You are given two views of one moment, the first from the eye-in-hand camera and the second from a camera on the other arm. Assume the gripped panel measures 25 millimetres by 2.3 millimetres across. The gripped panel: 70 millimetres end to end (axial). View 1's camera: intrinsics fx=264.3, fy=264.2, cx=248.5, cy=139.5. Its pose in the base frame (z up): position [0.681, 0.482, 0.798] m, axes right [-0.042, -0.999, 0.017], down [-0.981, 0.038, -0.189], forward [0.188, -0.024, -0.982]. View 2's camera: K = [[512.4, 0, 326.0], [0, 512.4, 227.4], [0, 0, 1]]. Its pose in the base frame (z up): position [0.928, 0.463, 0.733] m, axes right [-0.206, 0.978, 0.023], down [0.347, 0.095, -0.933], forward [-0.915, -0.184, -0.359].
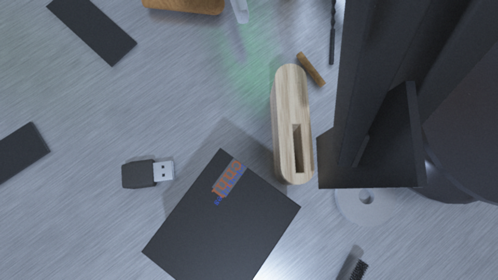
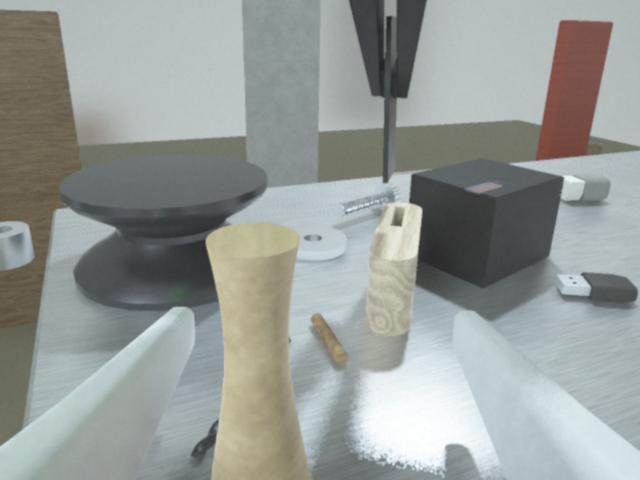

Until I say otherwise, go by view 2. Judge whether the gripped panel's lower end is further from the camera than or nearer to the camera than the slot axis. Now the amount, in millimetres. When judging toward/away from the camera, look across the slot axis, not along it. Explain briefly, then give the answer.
View 2: tip at [388, 176], slot at [398, 215]
View 1: tip at [319, 163], slot at [298, 147]
Let g be the gap along the axis, d the offset away from view 2's camera, and s the offset to the right in view 2
s ≈ -5.7 mm
In view 2 it looks 18.0 mm out along the axis: 0.94 g + 0.33 d = 18.0
In view 1 it looks 12.1 mm across the axis (down is positive): 0.85 d - 0.53 s = 12.1
Solving: g = 15.4 mm, d = 10.7 mm
Final answer: further, 10.7 mm
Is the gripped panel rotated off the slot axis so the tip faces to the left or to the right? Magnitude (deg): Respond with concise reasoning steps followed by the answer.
Tip at [388, 176]
50 mm back along its center line: [391, 65]
If it were straight, that would be at [396, 65]
The difference has a component of 4.9 px to the left
At about 2.31 px/mm, that's 4.9 / 2.31 = 2.1 mm
Its back end leans asin(2.1 / 50) = 2° that way, so its tip points to the right
Final answer: right, 2 deg
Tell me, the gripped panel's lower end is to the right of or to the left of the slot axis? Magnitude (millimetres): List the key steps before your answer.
Tip at [388, 176], slot at [398, 215]
Gap along the axis ≈ 15.3 mm
Pushed straight in, it lands at [386, 207]
Its miss has a component of 12.3 px to the left
Scale that way ≈ 2.14 px/mm
Offset = 12.3 / 2.14 = 5.7 mm
Final answer: left, 5.7 mm
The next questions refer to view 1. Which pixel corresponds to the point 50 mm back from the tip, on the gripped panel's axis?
[372, 145]
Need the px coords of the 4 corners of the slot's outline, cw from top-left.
[292, 123], [300, 123], [304, 172], [295, 173]
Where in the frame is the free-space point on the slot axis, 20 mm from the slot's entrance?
[306, 141]
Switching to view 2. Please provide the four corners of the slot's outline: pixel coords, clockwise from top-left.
[395, 206], [405, 206], [401, 226], [390, 225]
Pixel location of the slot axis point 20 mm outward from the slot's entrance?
[401, 173]
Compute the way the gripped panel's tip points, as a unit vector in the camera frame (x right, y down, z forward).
[0.02, 0.94, 0.35]
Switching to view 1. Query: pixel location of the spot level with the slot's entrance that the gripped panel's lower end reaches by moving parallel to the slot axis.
[311, 165]
